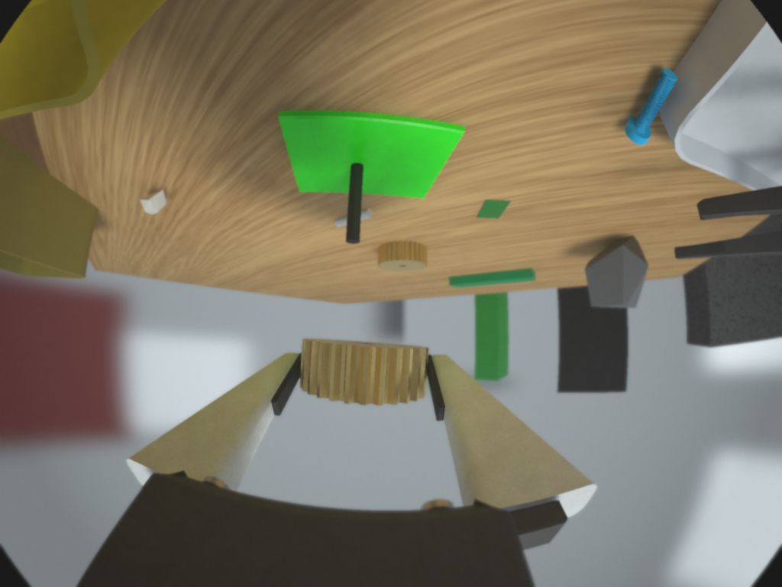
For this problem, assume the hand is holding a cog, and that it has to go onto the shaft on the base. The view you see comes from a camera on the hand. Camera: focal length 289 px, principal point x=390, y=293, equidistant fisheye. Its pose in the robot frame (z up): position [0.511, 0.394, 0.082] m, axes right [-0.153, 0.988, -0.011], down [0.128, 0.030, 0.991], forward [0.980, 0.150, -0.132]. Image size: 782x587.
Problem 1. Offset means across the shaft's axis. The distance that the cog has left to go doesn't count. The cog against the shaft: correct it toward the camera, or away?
away
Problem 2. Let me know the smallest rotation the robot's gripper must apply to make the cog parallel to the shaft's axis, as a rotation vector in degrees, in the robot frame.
[-3, 0, 0]
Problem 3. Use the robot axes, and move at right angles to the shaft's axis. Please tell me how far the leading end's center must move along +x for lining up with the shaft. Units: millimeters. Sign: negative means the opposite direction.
8.6
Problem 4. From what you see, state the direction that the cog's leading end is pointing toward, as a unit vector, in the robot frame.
[0.00, 0.05, -1.00]
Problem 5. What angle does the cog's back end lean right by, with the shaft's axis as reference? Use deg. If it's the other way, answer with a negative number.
-3.1
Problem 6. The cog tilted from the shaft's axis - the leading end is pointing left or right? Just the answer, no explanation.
Right
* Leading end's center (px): x=365, y=343
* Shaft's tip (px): x=352, y=241
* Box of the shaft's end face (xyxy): [345, 239, 359, 243]
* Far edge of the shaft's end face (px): x=352, y=243
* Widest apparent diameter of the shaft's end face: 14 px
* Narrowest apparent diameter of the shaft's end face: 4 px
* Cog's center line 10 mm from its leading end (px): x=363, y=368
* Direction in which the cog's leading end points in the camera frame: [0.06, -0.99, 0.14]
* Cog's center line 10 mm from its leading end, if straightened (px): x=365, y=368
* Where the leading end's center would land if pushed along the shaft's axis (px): x=367, y=235
